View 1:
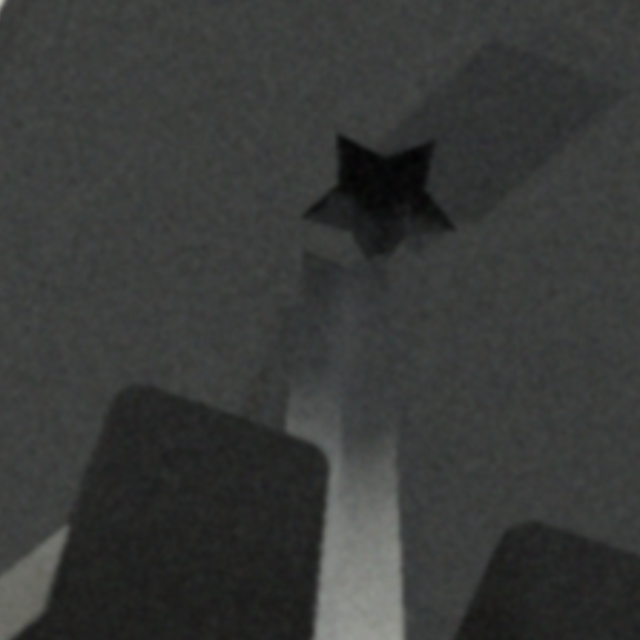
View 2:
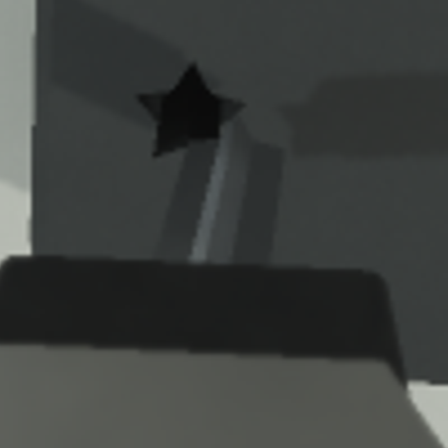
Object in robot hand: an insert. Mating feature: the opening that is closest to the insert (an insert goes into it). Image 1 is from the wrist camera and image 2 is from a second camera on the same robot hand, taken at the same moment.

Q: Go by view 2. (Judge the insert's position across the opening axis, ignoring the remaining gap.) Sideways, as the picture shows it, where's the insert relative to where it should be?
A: Too far right

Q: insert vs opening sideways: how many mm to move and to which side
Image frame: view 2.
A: 4.1 mm, left

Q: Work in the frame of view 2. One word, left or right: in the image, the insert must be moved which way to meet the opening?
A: left

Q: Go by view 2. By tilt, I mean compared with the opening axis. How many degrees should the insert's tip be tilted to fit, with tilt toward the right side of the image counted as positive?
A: -4°

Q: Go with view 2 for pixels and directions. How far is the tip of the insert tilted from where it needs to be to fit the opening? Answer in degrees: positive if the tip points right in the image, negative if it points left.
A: +4°
